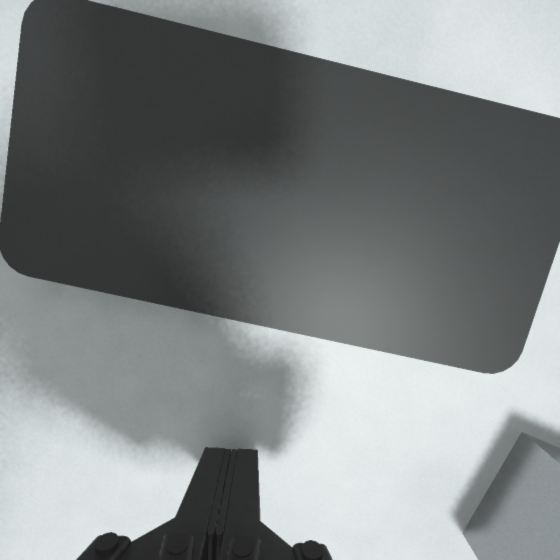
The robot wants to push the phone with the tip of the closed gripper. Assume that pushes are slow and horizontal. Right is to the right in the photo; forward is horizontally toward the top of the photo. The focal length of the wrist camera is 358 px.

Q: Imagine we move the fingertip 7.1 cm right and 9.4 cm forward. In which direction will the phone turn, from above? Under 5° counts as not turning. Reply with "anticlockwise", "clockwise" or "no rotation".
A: anticlockwise
